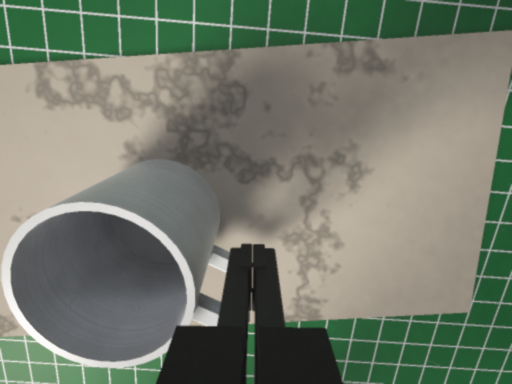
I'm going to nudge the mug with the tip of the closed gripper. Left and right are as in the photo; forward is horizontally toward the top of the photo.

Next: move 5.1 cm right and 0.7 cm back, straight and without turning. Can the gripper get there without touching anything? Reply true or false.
true
